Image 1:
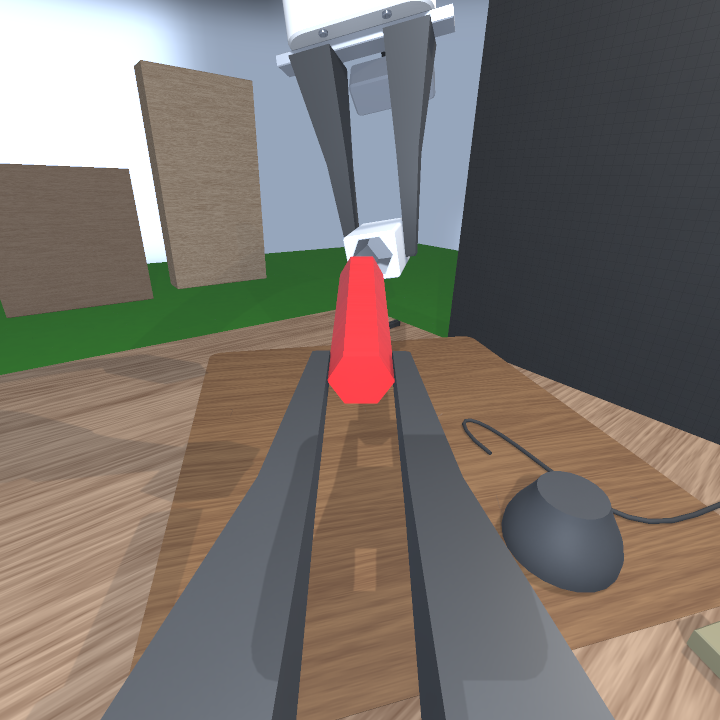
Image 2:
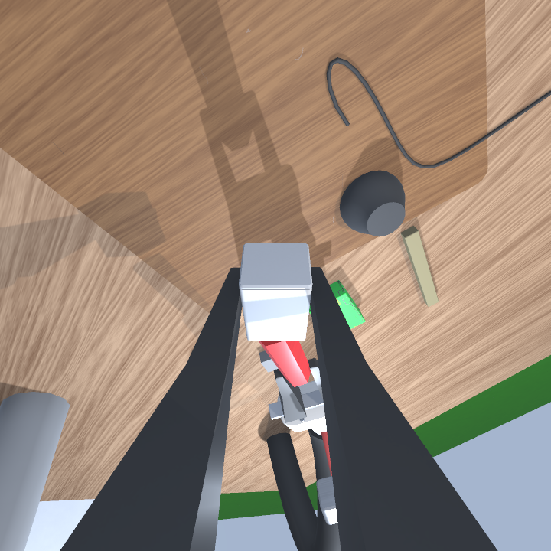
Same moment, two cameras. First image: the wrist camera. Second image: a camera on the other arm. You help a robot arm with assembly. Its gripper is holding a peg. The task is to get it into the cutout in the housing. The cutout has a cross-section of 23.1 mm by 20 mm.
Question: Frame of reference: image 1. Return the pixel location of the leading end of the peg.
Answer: (361, 274)
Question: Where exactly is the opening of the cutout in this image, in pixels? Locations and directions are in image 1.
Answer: (371, 257)
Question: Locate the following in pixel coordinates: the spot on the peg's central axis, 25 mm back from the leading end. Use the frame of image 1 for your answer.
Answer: (361, 295)
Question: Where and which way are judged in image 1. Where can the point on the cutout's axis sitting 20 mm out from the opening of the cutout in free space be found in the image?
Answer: (363, 267)
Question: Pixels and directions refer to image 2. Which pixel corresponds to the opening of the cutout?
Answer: (276, 319)
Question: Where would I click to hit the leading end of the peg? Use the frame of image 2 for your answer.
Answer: (271, 327)
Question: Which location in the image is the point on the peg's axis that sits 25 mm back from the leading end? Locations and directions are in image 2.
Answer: (280, 343)
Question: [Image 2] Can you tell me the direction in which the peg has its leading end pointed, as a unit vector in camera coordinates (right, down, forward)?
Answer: [-0.22, -0.55, -0.81]
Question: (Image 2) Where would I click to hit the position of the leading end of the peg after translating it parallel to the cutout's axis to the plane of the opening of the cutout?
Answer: (271, 311)
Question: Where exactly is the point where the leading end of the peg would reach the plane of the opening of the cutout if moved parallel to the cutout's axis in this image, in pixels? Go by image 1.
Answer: (368, 266)
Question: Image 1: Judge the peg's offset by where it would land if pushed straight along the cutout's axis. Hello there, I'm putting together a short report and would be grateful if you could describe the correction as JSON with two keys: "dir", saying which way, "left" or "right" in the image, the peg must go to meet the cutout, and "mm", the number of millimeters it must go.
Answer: {"dir": "right", "mm": 1.8}
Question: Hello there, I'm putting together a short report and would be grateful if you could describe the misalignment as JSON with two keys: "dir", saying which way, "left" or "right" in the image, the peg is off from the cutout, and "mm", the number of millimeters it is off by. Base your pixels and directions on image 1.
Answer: {"dir": "left", "mm": 1.8}
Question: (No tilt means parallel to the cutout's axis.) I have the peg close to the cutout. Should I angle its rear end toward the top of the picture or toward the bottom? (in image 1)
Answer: Top
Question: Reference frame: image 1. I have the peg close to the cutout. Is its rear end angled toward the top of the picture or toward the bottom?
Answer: Bottom
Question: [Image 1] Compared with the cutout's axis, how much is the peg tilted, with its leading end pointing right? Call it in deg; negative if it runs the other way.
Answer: -14
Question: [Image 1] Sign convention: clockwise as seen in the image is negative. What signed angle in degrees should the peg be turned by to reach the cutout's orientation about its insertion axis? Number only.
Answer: 12
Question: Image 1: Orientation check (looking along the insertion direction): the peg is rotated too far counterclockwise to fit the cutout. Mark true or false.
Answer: False
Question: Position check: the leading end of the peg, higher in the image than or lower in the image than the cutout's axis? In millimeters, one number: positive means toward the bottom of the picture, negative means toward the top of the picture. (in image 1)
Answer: 5.1
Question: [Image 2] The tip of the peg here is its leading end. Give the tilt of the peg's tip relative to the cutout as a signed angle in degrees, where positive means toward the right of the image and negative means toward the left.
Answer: -13°
